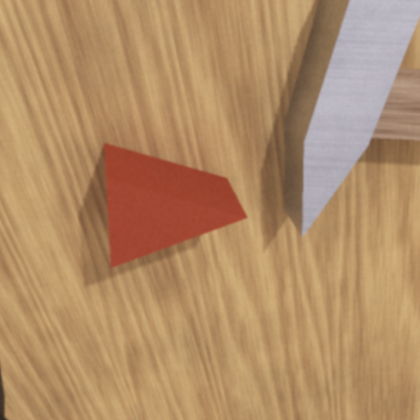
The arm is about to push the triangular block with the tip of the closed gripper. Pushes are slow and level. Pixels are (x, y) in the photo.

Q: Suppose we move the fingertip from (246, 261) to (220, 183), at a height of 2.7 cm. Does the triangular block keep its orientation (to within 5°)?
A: No.
